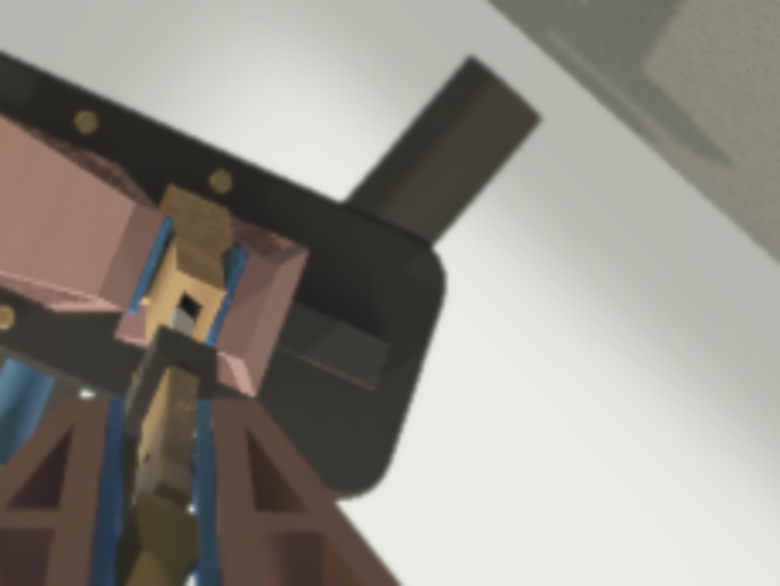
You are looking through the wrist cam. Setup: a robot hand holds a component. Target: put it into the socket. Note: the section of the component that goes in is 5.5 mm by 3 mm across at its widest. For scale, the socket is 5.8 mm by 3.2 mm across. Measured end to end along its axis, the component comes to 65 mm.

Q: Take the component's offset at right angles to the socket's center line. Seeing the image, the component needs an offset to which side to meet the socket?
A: The right
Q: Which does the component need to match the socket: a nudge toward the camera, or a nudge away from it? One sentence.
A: It needs a nudge away from the camera.
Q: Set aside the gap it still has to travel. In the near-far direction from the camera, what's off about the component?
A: It's too near the camera.
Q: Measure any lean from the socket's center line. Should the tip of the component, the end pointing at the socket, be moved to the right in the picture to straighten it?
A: No
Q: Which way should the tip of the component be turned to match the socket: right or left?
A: Left
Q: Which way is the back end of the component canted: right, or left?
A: It's canted left.
